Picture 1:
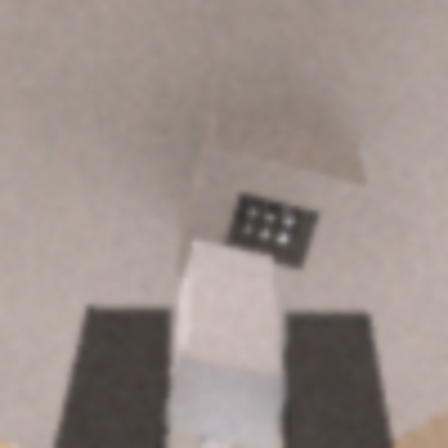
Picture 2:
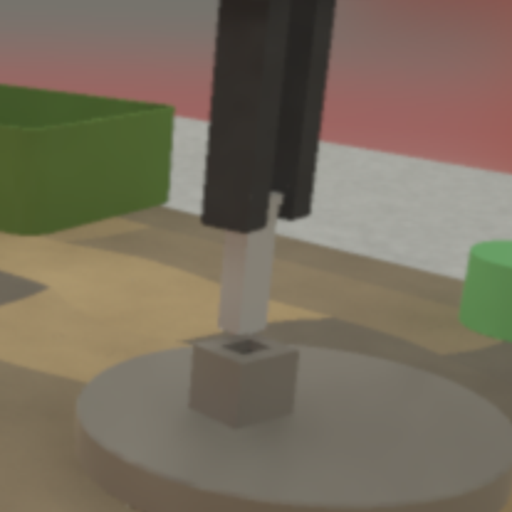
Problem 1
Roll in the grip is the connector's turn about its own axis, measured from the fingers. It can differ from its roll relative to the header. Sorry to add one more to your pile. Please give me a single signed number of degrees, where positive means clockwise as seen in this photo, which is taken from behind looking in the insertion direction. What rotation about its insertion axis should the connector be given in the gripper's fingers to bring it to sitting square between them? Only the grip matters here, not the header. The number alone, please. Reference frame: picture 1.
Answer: -12

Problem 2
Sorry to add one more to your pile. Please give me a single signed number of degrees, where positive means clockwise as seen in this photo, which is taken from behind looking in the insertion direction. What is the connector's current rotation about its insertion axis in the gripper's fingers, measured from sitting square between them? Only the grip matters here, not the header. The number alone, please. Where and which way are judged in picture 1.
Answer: 12

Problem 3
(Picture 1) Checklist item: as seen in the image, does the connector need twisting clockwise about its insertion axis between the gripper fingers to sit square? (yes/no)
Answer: No

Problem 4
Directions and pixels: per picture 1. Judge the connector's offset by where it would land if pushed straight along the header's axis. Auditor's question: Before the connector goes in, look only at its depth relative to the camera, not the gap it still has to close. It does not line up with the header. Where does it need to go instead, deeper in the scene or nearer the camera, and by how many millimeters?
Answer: Nearer the camera, 4.1 mm

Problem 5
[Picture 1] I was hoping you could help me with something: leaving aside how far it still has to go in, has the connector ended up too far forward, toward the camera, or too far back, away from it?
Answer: back

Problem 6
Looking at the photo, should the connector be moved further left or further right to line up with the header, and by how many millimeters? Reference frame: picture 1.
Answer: Further right, 5.0 mm

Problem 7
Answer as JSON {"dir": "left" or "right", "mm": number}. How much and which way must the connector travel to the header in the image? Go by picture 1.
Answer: {"dir": "right", "mm": 5.0}
